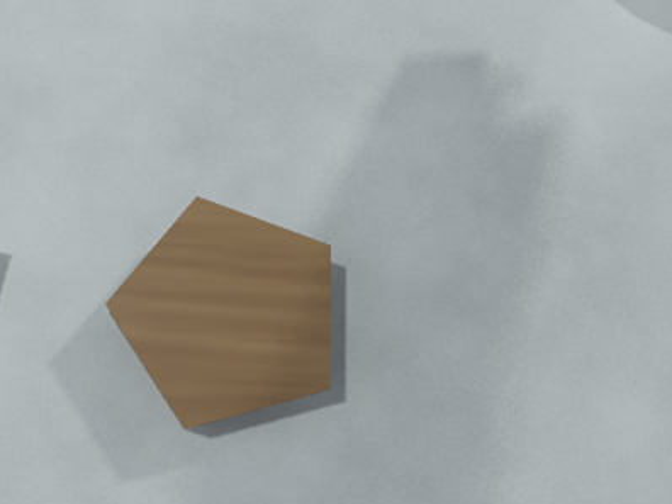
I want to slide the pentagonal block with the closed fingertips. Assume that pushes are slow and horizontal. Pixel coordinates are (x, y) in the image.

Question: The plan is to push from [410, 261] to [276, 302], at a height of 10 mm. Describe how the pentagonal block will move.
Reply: It slides along with almost no turn.
